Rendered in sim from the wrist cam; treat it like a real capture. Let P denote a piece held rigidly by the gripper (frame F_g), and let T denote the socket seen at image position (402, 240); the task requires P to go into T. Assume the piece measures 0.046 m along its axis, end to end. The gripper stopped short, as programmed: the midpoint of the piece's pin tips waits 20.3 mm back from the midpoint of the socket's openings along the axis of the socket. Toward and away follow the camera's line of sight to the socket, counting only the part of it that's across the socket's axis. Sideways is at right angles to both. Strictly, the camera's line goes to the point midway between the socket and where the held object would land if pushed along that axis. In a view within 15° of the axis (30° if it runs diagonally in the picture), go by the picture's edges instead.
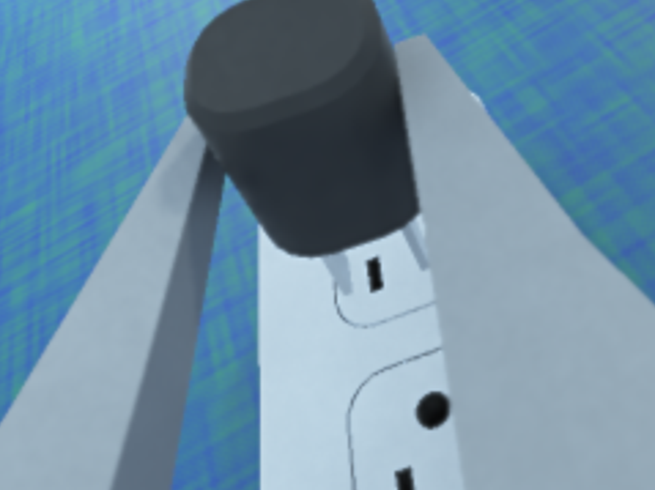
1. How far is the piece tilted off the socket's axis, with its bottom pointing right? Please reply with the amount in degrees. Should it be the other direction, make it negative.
-3
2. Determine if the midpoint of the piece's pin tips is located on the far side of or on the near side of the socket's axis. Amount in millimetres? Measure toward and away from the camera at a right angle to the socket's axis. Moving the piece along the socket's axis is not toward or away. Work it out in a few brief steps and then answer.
Bottom at (380, 239), socket at (402, 240)
Gap along the axis ≈ 20.3 mm
Pushed straight in, it lands at (425, 309)
Its miss has a component of 69.6 px to the near side
Scale that way ≈ 4.34 px/mm
Offset = 69.6 / 4.34 = 16.0 mm
=> 16.0 mm to the near side
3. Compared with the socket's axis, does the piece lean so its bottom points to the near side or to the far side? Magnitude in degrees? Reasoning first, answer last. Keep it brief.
Bottom at (380, 239)
30 mm back along its center line: (316, 118)
If it were straight, that would be at (300, 115)
The difference has a component of 11.1 px to the near side
At about 4.27 px/mm, that's 11.1 / 4.27 = 2.6 mm
Its tail end leans asin(2.6 / 30) = 5° that way, so its bottom points to the far side
=> 5° to the far side
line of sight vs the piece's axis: 39°
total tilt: 6°
